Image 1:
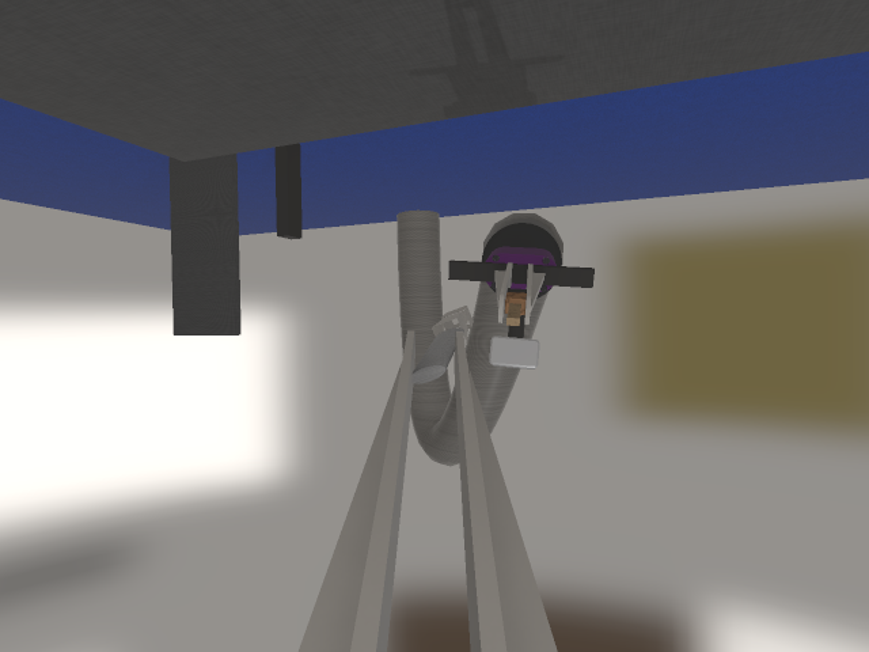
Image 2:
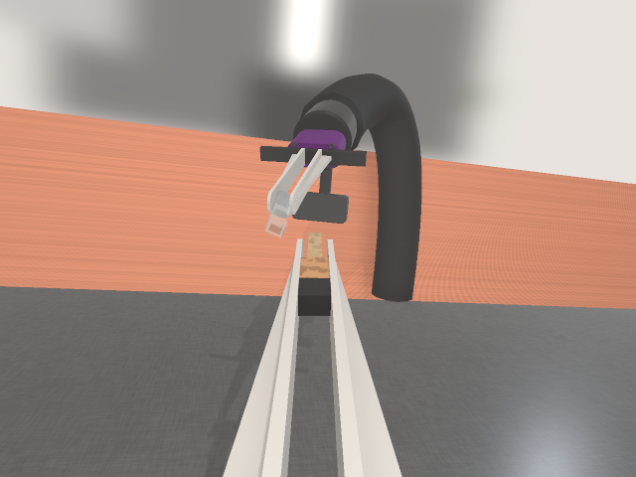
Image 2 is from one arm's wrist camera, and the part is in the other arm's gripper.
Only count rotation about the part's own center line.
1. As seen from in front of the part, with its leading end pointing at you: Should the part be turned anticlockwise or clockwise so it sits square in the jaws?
anticlockwise
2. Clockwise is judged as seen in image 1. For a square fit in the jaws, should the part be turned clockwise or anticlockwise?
clockwise
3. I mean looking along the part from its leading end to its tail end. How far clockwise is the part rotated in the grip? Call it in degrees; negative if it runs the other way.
+24
